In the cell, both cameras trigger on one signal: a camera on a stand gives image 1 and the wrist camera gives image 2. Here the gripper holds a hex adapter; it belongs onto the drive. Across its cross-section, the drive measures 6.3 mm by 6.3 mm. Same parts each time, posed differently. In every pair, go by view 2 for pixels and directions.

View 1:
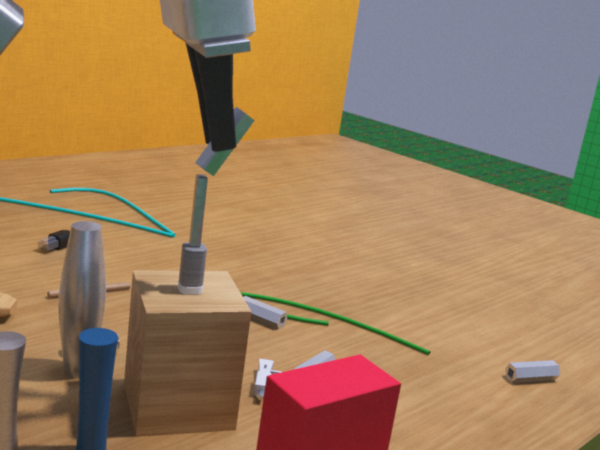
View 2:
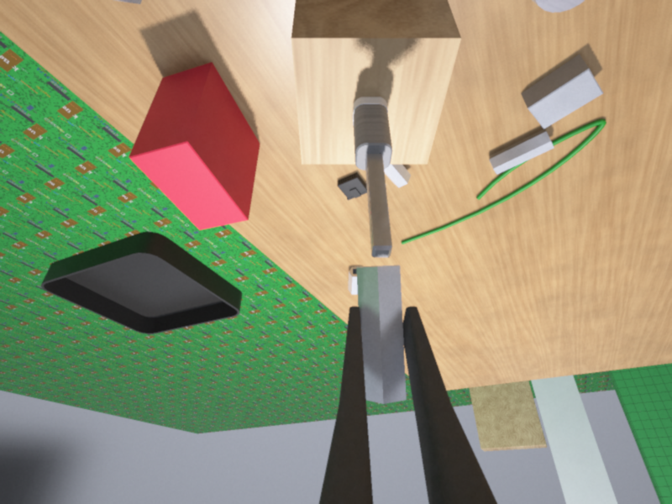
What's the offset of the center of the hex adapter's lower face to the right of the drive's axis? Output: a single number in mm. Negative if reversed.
-1
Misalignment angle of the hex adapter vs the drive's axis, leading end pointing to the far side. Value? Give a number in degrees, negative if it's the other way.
-31.6
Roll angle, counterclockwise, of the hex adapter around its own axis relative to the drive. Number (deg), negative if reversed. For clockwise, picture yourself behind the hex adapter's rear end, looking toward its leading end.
+9.9
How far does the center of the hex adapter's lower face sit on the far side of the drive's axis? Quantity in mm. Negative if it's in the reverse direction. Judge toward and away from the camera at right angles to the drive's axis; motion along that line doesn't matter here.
+1
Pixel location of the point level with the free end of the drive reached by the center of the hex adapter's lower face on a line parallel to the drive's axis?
(377, 255)
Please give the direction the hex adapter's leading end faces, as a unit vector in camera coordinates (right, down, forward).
[-0.04, -1.00, 0.05]

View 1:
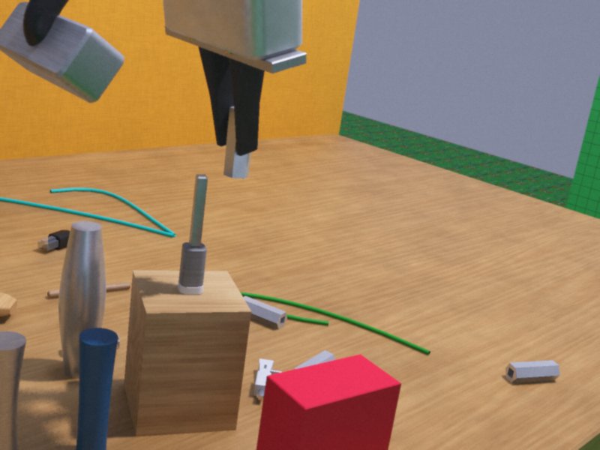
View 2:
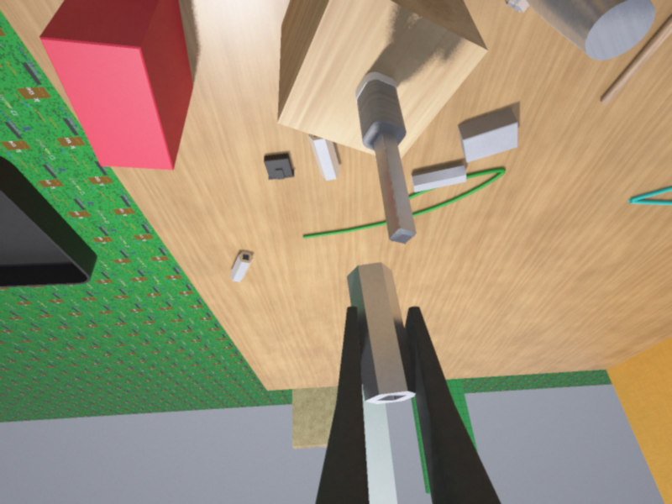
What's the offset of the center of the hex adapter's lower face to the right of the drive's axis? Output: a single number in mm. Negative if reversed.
-12
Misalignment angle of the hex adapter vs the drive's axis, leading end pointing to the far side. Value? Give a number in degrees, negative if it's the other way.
-2.1
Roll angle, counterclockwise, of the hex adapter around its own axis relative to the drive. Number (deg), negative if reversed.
-1.5
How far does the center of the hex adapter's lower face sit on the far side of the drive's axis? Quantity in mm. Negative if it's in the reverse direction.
+17
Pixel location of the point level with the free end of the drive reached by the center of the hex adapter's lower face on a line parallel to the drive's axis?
(369, 271)
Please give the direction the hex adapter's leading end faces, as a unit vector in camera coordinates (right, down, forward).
[-0.11, -0.84, 0.53]

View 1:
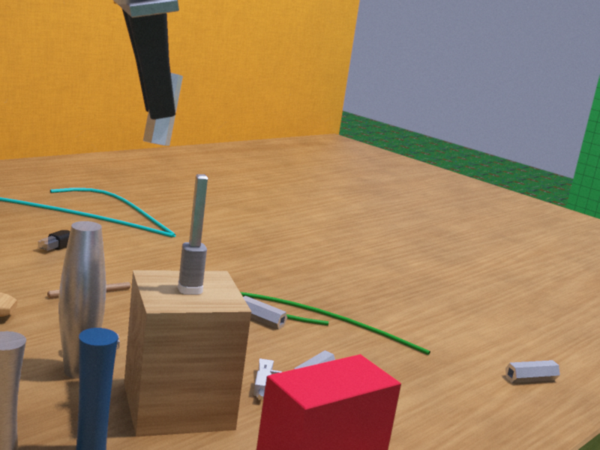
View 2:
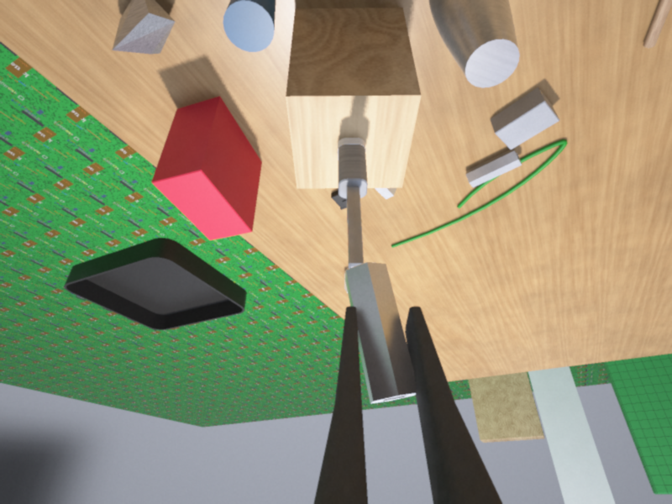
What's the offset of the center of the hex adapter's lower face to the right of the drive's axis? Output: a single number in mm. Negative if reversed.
+3
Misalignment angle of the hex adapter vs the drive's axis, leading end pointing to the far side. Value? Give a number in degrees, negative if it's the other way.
-8.6
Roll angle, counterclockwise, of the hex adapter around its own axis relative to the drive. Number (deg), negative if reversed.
-0.5
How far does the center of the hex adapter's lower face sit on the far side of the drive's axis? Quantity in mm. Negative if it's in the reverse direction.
-28
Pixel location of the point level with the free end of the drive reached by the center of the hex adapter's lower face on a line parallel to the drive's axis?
(362, 229)
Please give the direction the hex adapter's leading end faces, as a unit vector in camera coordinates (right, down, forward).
[-0.17, -0.88, 0.43]

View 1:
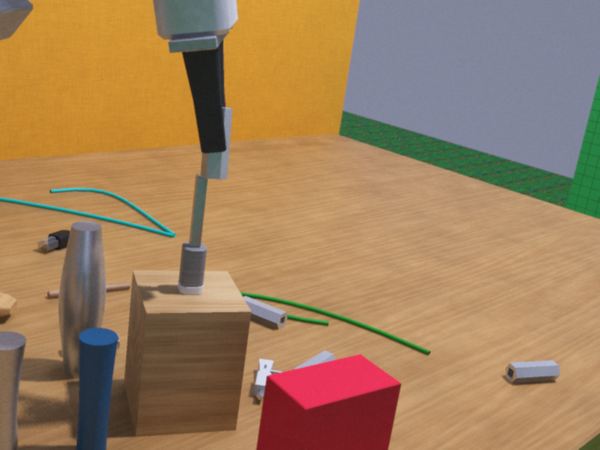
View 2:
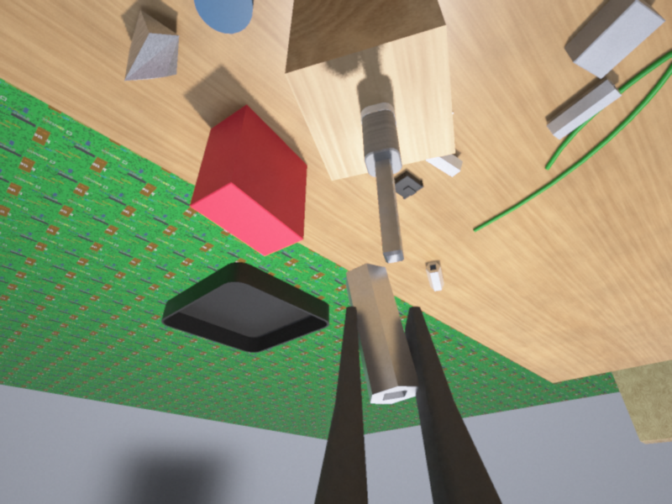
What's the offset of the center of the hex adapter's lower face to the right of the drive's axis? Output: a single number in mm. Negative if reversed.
-10
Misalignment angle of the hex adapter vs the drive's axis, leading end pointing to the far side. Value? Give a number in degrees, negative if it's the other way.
+1.4
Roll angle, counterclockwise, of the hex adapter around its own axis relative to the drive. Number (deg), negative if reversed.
-16.5
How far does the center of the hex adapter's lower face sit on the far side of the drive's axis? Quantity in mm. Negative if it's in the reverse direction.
+6
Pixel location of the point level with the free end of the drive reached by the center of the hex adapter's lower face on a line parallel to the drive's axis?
(364, 270)
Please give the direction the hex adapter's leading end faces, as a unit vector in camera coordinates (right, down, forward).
[-0.15, -0.78, 0.60]
